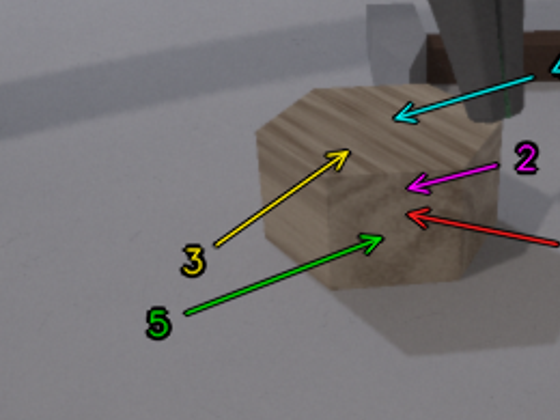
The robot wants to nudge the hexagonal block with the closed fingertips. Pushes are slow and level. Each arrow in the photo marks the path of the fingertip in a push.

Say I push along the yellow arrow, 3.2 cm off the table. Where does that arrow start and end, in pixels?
From (216, 244) to (346, 152)

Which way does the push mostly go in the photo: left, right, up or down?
right

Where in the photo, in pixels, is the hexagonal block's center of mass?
(382, 179)

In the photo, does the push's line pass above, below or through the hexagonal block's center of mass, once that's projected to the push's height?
Above it

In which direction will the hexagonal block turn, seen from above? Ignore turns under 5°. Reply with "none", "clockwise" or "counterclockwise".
clockwise
